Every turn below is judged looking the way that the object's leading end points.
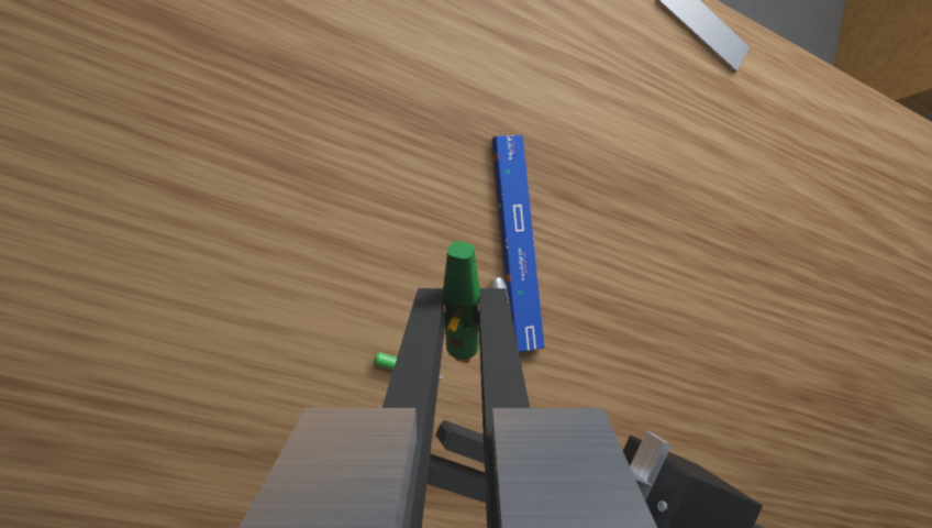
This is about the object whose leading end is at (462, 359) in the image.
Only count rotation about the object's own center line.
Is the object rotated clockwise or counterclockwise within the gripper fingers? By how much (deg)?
18 deg clockwise
